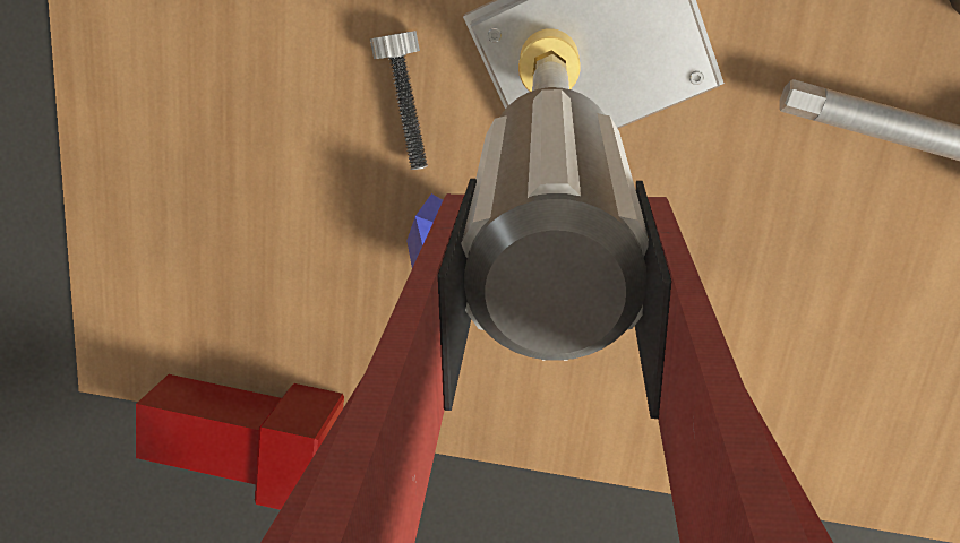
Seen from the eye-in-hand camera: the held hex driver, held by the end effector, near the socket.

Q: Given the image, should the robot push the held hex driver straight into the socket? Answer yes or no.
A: Yes. It's lined up and straight, so slide it straight in.
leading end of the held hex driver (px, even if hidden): (550, 70)
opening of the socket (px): (549, 68)
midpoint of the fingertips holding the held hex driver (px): (554, 235)
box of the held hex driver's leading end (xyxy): [537, 56, 563, 84]
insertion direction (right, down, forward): [0.08, -0.45, 0.89]
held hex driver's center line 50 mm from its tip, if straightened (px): (550, 122)
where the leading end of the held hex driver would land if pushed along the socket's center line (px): (550, 68)
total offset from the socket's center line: 0.3 mm
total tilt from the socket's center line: 0°
